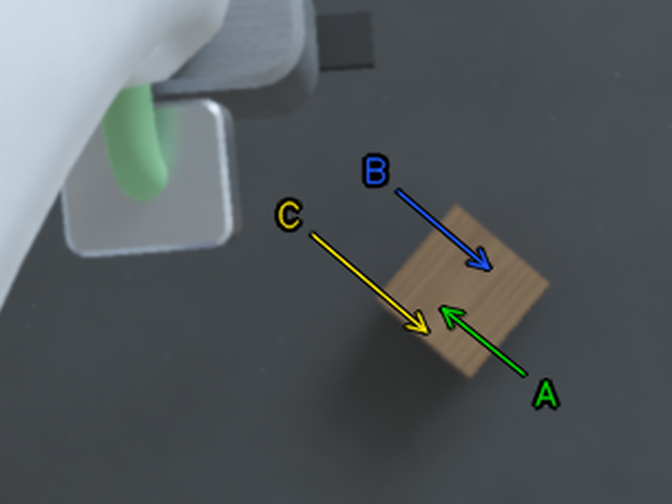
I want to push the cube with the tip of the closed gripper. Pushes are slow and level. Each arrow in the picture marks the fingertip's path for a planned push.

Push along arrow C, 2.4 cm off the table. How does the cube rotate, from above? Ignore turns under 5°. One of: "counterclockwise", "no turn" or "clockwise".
counterclockwise
